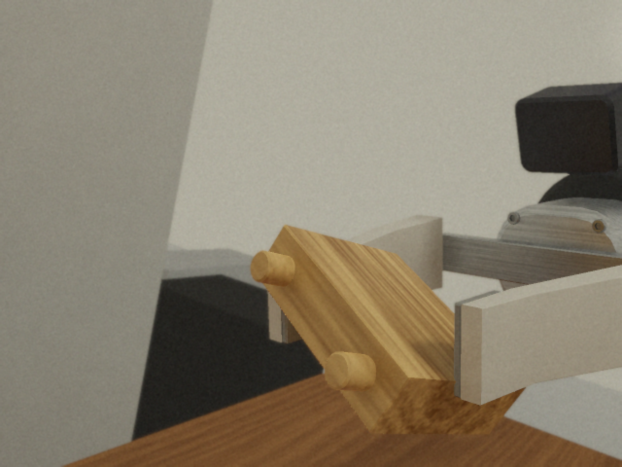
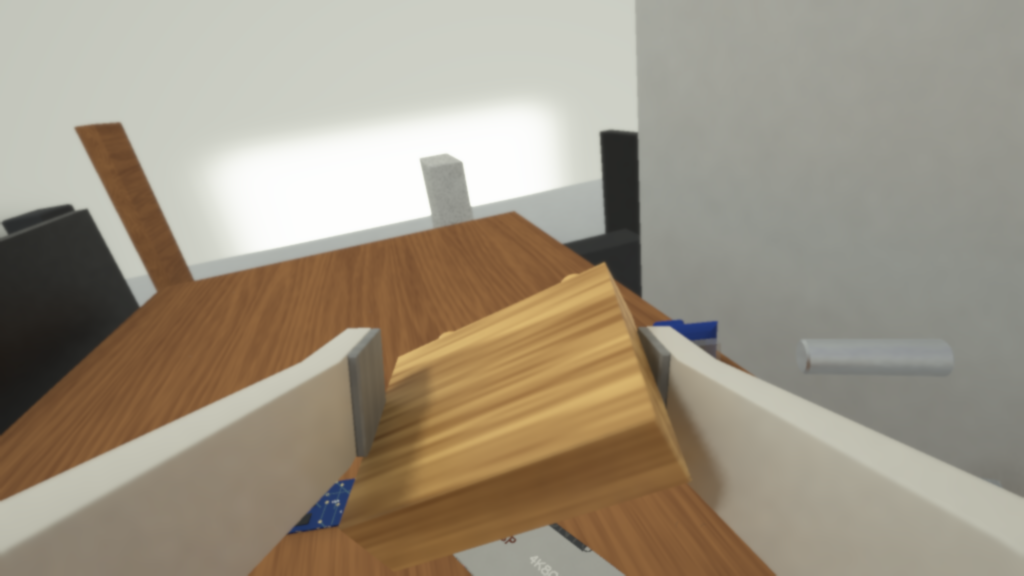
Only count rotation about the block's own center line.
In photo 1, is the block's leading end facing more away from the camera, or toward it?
toward

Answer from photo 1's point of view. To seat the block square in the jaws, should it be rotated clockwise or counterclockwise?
counterclockwise

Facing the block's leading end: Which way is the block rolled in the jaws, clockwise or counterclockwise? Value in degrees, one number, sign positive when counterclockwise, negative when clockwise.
-29

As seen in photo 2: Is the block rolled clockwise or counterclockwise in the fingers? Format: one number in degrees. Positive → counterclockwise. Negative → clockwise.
29

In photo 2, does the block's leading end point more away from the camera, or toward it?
away
